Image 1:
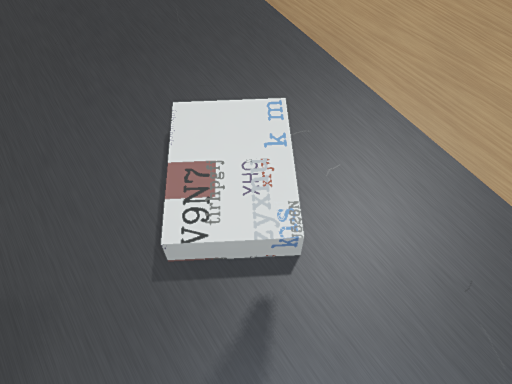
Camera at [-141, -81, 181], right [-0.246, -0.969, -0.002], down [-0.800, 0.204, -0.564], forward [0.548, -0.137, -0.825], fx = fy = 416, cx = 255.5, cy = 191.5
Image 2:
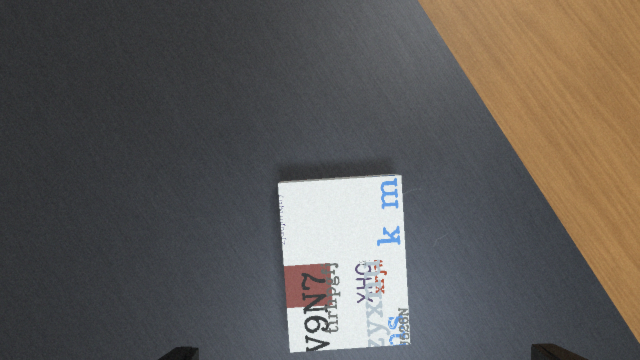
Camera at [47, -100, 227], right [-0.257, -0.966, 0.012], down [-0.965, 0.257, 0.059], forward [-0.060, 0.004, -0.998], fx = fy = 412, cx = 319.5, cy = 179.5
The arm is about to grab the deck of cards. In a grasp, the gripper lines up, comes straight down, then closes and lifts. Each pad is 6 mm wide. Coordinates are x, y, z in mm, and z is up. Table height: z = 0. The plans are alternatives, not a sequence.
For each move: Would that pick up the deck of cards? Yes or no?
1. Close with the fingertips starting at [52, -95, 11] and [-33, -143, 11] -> No
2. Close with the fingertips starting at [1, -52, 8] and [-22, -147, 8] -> Yes
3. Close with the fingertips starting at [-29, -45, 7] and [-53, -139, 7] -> Yes
